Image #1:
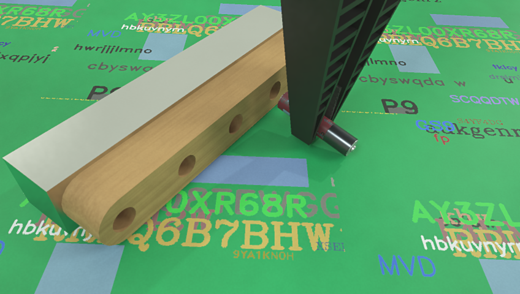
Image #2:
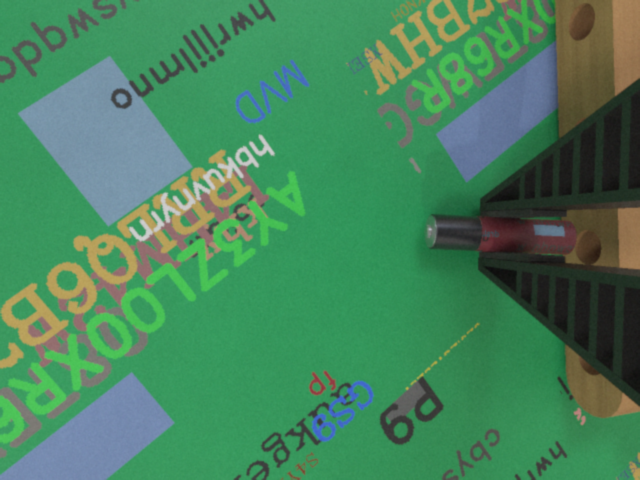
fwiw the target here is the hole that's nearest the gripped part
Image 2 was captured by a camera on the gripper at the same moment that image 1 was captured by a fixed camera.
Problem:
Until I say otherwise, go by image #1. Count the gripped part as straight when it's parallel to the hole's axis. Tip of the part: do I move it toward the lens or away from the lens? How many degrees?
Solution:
Away from the lens, 2°

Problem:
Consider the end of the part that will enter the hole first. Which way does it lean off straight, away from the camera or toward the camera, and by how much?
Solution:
Toward the camera, 2°

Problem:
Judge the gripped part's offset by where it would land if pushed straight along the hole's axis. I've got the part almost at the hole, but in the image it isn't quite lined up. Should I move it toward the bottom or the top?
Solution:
top

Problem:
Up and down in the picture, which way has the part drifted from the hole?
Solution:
Down

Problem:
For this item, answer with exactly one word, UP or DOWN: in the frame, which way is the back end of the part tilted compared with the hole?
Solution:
DOWN

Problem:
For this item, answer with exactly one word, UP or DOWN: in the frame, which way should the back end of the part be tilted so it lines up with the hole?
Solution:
UP

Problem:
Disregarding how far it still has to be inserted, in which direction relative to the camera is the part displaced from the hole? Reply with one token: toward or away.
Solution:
toward

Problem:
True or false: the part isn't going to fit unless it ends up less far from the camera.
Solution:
False
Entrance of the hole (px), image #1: (275, 90)
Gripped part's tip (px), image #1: (283, 99)
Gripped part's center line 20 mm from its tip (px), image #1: (313, 120)
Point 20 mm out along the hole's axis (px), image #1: (307, 105)
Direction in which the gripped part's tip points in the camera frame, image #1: [-0.75, -0.58, 0.32]
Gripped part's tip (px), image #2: (567, 237)
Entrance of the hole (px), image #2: (587, 247)
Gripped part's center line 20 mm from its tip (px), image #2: (506, 235)
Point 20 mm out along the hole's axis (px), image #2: (533, 251)
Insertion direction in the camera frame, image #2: [0.95, -0.05, 0.31]
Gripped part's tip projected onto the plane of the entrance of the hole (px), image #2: (587, 236)
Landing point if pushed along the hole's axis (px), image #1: (271, 94)

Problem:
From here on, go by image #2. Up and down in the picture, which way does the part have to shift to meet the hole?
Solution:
Down

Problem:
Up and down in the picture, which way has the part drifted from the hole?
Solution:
Up
